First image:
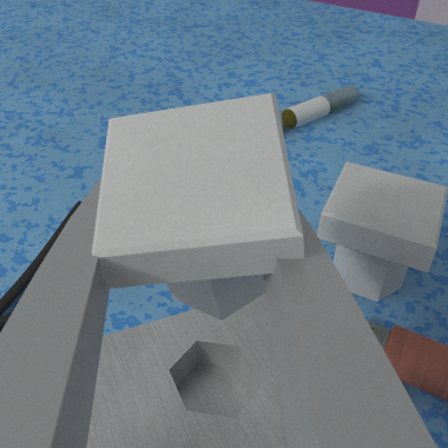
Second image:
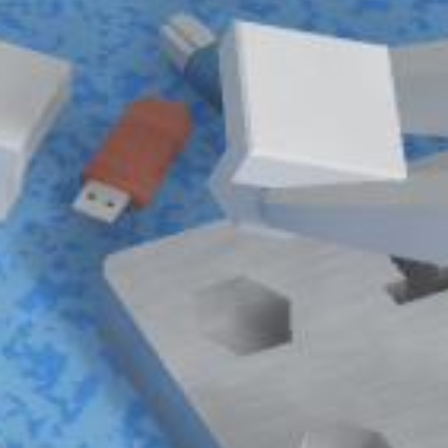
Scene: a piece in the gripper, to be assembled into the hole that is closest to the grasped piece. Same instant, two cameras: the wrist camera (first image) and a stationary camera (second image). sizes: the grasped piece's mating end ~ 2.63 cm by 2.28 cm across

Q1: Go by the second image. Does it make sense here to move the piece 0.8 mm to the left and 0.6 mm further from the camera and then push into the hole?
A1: No. That move goes the wrong way. Tilt the piece's top 16° to the left and 8° further from the camera, pivoting on its tip. Twist it 23° anticlockwise, as seen from its top. Shift the piece 0.8 mm to the right and 0.6 mm further from the camera. Then push it straight in.

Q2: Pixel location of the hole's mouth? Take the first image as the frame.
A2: (214, 376)

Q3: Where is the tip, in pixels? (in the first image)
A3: (219, 273)

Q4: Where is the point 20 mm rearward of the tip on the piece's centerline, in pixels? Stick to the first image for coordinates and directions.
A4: (206, 225)

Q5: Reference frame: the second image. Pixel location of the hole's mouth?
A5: (242, 315)

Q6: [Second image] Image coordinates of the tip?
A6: (256, 195)

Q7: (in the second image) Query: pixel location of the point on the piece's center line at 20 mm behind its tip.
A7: (288, 147)

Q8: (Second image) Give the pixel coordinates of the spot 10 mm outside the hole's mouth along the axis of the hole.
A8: (247, 286)

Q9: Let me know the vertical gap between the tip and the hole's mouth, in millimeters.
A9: 40.6 mm

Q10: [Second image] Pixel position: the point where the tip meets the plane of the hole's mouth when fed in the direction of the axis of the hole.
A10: (239, 316)

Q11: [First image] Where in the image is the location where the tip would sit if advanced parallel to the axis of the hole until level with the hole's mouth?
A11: (213, 373)

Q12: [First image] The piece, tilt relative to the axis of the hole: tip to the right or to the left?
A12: Right

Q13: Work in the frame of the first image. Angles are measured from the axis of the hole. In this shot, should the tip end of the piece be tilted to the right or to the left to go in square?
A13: It should be tilted to the left.
